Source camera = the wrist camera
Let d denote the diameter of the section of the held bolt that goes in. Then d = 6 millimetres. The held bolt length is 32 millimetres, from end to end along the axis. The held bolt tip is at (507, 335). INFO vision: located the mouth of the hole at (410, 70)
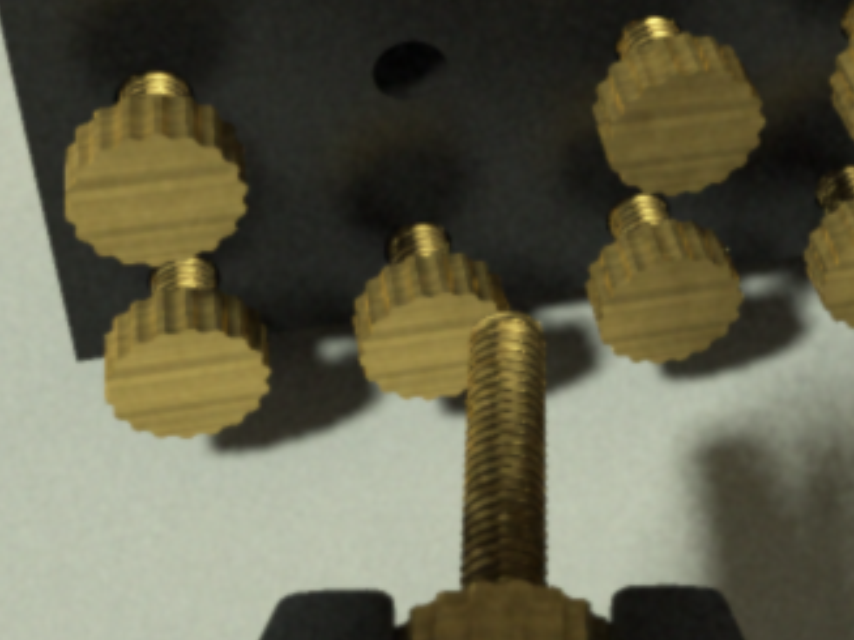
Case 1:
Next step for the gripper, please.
Tilt the held bolt's tail end 11° to the right, pivoting on its tip. Shift the held bolt 2.9 mm to the left and 2.0 mm nearer to the camera. Then guide it straight in.
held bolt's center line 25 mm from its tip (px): (503, 624)
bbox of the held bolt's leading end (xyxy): [470, 309, 544, 360]
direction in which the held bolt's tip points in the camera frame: [-0.06, -0.60, 0.80]
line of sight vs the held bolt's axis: 48°
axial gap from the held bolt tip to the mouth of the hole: 31.8 mm
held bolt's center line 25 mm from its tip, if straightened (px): (575, 615)
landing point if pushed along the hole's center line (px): (445, 80)
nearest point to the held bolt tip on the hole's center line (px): (466, 327)
